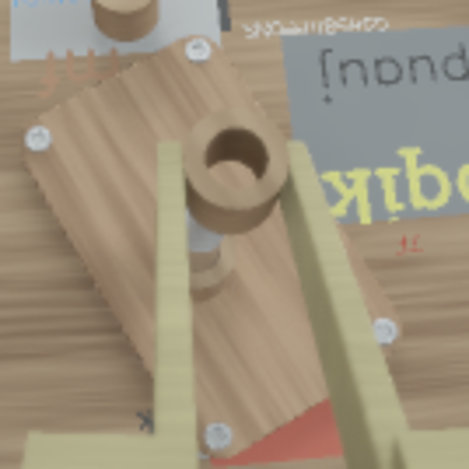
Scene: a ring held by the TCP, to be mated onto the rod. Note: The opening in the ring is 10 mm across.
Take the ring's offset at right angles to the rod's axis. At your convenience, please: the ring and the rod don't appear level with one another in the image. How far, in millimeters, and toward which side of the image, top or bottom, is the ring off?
Toward the top, 1 mm
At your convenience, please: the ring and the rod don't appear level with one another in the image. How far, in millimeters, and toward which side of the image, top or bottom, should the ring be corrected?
Toward the bottom, 1 mm
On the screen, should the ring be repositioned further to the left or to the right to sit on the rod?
It should be repositioned further to the left.
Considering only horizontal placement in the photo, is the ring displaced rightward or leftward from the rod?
It's displaced rightward.
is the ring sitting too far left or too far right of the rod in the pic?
too far right
